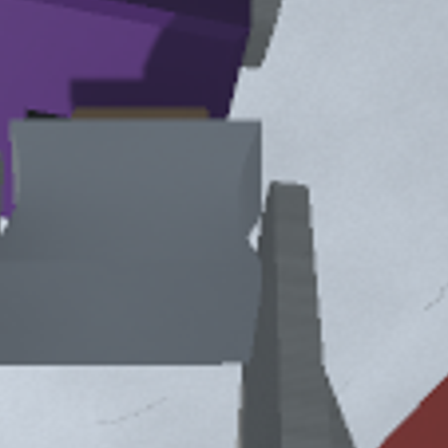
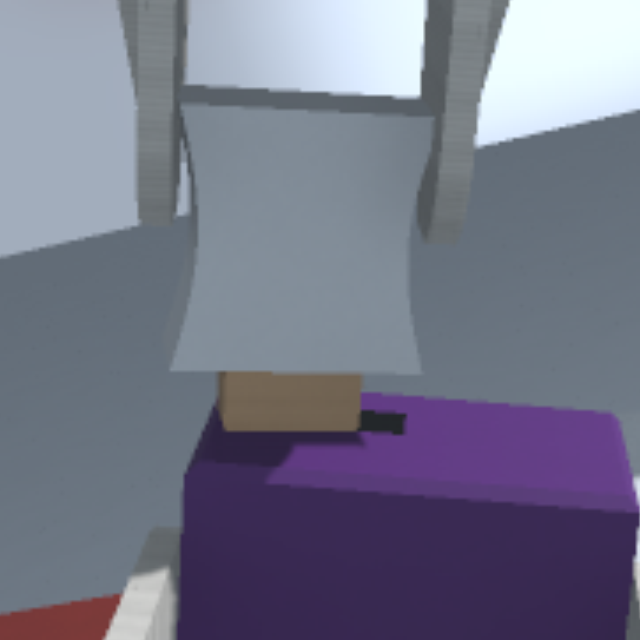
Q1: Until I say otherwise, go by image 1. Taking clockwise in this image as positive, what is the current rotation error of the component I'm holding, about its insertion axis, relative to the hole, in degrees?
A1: -13°
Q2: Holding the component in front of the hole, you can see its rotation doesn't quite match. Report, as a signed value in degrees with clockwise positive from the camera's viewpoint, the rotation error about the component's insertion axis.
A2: -13 degrees
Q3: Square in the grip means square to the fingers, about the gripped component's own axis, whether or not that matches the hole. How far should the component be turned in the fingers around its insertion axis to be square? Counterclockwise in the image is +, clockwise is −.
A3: -7°
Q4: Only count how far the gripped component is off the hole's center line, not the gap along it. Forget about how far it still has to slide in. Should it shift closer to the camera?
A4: No
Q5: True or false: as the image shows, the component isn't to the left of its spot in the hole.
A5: True
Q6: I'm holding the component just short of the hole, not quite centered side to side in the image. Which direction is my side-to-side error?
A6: Rightward.
